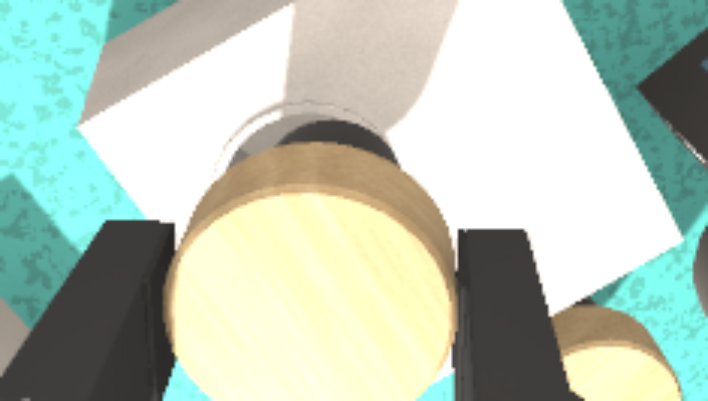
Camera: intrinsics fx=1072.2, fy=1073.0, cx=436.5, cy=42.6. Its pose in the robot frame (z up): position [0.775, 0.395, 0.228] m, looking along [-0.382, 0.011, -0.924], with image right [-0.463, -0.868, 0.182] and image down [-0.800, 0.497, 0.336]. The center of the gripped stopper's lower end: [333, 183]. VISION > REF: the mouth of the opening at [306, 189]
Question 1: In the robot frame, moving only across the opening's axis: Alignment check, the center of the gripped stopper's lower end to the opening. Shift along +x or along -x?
-x

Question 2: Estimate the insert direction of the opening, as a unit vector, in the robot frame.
[0.00, 0.00, -1.00]

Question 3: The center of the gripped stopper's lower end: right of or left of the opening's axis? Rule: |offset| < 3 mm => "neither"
right

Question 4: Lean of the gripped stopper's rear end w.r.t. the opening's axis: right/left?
left

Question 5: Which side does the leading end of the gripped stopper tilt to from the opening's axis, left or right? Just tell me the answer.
right

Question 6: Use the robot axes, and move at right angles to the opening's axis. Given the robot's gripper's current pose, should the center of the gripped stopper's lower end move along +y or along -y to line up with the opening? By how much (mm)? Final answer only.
+y, 7 mm

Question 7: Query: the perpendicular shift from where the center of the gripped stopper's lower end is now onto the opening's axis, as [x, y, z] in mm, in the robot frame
[-2.5, 6.5, 0.0]

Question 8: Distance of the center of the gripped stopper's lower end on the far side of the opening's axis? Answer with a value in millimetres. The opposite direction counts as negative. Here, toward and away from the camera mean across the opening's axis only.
-5
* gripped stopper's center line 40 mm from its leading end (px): [311, 311]
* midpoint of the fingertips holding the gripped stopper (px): [317, 287]
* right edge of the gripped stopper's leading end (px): [402, 175]
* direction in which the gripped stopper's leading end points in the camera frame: [-0.01, -0.34, 0.94]
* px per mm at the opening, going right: 5.3
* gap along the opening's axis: 9 mm
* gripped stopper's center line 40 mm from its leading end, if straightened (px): [358, 308]
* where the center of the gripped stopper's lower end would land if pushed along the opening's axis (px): [329, 162]
